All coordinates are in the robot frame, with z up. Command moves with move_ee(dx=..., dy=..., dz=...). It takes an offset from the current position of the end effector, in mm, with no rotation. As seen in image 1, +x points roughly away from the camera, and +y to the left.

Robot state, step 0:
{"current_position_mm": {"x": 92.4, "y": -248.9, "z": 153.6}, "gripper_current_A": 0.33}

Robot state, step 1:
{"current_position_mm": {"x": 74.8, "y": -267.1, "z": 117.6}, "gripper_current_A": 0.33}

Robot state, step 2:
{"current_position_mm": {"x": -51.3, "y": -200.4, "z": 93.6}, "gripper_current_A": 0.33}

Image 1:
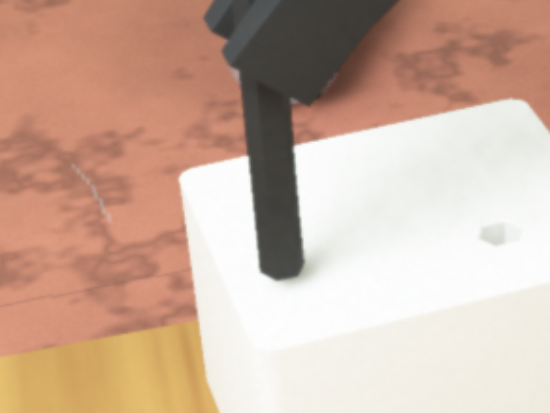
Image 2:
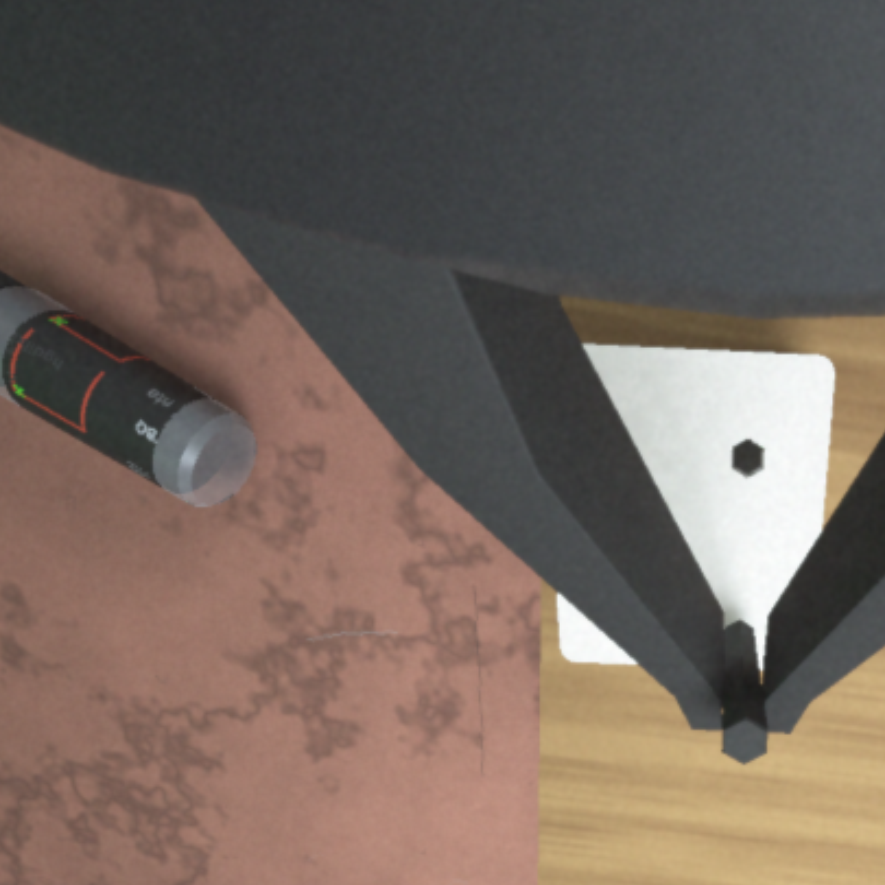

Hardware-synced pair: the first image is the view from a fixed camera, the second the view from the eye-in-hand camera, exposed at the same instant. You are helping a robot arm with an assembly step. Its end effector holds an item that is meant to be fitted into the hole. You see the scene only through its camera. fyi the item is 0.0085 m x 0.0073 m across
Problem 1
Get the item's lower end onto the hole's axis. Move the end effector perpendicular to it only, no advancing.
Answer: move_ee(dx=13.6, dy=-39.0, dz=0.0)
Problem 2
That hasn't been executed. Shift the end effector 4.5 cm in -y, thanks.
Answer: move_ee(dx=0.0, dy=-45.0, dz=0.0)
